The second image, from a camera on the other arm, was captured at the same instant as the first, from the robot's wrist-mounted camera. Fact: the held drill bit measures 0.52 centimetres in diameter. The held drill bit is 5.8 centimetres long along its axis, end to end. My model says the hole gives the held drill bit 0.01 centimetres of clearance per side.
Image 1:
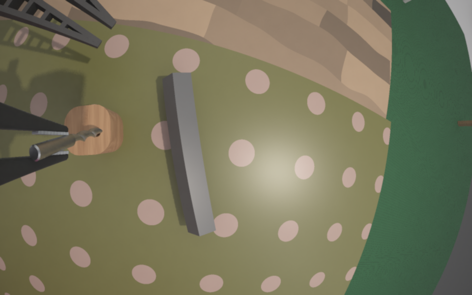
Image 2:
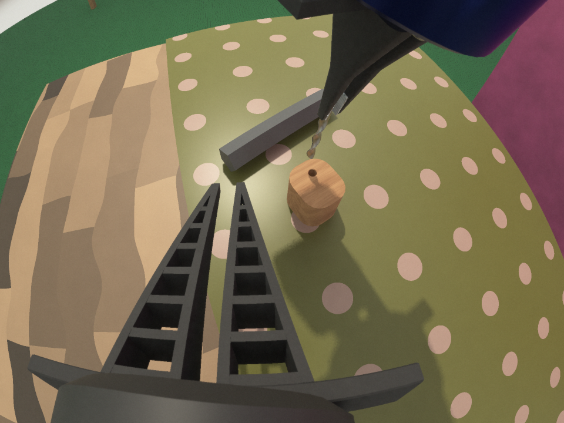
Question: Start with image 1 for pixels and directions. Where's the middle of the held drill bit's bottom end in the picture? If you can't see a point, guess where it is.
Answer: (98, 131)
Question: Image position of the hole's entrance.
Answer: (96, 132)
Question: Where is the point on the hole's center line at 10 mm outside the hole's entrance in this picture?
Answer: (89, 131)
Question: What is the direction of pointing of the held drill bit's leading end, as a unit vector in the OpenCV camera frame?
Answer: [-0.25, -0.18, 0.95]
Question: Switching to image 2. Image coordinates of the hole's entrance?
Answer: (312, 172)
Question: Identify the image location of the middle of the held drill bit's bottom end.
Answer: (309, 156)
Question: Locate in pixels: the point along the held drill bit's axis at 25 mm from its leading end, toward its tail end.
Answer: (320, 127)
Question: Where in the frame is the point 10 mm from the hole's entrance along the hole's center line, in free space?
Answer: (314, 163)
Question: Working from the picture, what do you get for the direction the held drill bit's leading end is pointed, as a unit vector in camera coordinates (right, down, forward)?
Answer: [-0.17, 0.49, 0.86]
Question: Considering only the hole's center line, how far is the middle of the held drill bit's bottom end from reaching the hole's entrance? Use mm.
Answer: 10.7 mm
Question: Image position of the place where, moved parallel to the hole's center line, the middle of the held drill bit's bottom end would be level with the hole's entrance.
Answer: (307, 166)
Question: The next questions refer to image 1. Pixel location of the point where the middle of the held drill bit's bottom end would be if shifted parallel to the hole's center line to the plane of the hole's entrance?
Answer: (105, 132)
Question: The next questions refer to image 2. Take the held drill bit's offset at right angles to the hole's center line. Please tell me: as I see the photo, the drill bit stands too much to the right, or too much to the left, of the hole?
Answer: Too much to the left
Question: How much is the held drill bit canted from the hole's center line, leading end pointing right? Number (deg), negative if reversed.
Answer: -7
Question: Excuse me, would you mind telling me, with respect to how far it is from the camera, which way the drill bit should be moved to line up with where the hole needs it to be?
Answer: Nearer the camera
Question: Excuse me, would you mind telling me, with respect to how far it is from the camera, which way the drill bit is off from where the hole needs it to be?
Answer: Too far from the camera
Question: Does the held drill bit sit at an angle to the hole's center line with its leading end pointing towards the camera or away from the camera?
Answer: towards
